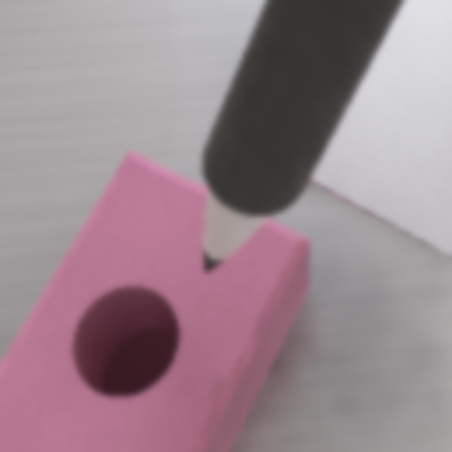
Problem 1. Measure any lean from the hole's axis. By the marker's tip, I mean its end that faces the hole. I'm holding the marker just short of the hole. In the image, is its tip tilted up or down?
Down
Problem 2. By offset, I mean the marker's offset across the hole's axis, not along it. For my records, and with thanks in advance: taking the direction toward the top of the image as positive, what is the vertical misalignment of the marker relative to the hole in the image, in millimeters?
+7.6 mm
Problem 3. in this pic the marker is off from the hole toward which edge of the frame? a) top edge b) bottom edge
a
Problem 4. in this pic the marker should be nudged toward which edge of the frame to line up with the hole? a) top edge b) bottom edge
b
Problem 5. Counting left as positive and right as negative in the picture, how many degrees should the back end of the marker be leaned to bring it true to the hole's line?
13°
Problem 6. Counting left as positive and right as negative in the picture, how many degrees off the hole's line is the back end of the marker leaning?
-13°
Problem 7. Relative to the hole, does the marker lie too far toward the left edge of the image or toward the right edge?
It lies too far toward the right edge.
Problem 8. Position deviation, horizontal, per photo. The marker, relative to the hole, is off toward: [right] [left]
Right
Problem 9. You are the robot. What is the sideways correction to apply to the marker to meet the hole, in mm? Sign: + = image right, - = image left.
-9.6 mm
